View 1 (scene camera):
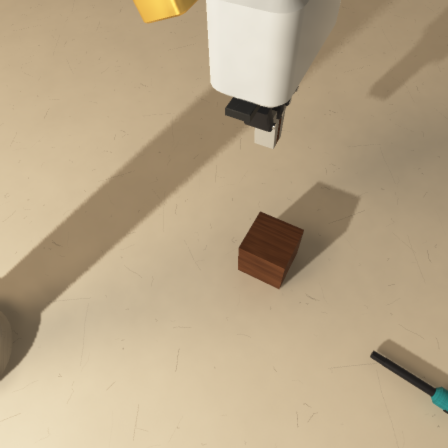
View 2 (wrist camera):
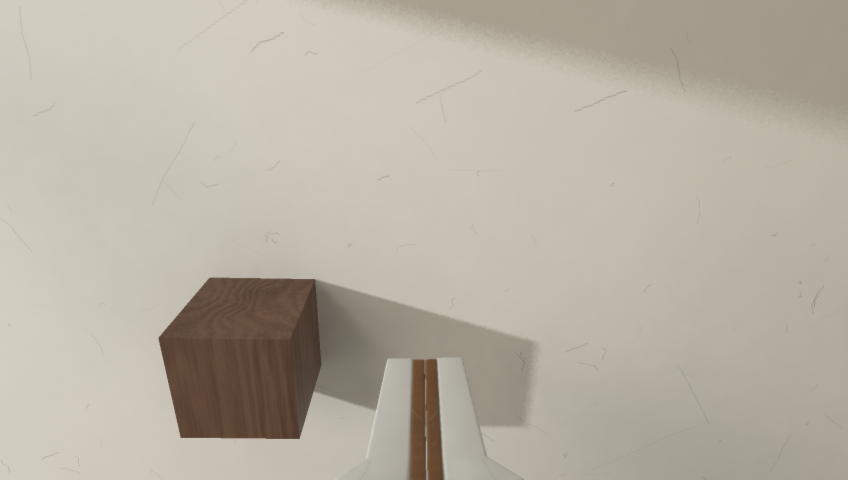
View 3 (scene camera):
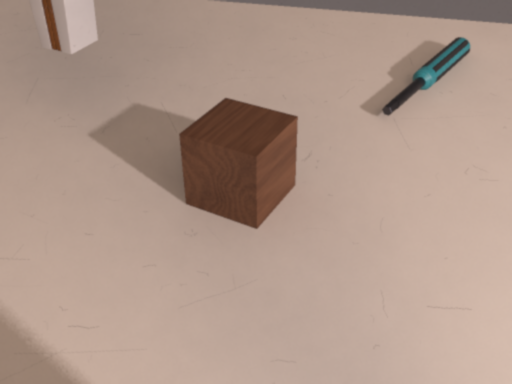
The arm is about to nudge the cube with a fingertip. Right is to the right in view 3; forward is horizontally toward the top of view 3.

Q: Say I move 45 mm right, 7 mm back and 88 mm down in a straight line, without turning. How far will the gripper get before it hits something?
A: About 68 mm
